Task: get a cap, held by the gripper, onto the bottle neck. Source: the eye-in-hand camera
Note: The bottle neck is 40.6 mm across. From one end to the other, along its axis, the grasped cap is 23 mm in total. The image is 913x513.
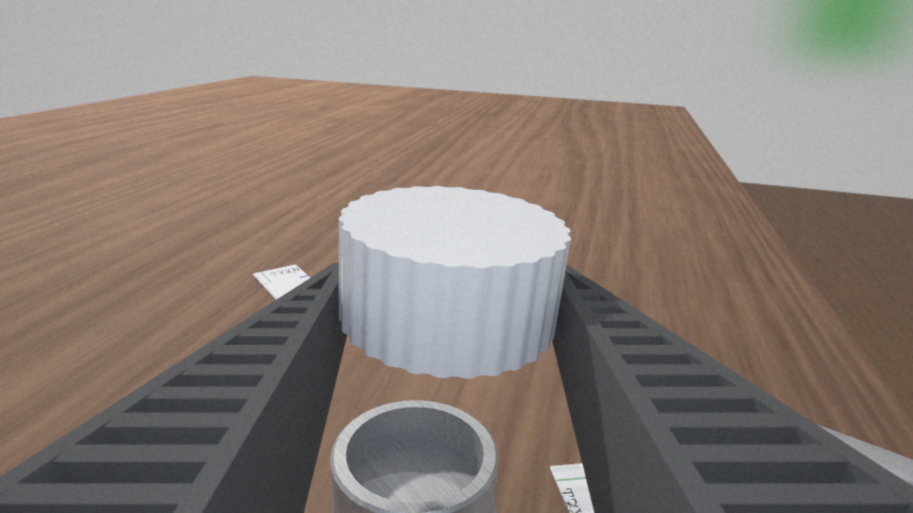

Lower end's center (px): (447, 316)
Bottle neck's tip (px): (415, 449)
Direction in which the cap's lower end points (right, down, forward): [-0.08, 0.91, 0.40]
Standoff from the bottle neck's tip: 3.53 cm
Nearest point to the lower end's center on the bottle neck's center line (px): (417, 322)
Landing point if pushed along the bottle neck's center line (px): (442, 441)
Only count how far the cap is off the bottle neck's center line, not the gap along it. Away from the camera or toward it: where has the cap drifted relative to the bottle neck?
Away from it
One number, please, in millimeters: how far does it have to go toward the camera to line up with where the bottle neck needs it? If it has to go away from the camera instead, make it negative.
+3.2 mm
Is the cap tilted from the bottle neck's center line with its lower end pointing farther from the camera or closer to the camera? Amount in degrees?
Farther, 0.4°
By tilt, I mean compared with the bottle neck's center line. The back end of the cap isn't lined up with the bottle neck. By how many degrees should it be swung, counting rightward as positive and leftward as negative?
-2.2°
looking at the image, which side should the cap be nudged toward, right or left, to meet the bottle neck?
left
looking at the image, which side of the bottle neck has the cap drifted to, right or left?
right
